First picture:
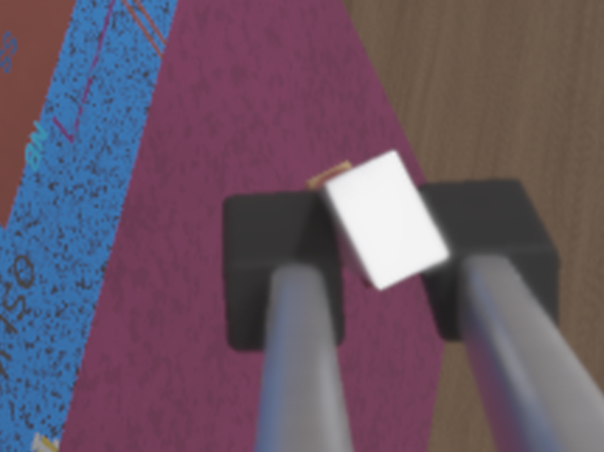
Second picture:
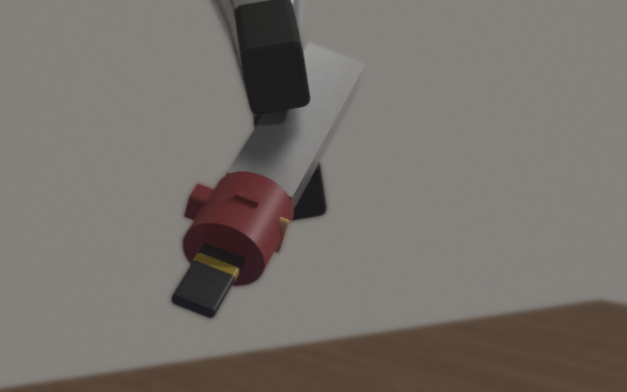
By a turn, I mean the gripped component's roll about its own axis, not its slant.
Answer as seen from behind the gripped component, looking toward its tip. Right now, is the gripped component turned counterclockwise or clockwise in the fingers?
counterclockwise

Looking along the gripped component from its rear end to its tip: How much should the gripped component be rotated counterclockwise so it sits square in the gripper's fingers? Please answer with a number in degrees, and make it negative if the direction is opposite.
-23

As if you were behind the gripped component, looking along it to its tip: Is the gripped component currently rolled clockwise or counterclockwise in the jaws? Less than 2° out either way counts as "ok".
counterclockwise

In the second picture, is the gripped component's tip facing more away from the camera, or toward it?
toward

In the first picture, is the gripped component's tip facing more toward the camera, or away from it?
away

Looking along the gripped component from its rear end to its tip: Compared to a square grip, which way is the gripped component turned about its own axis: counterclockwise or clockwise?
counterclockwise
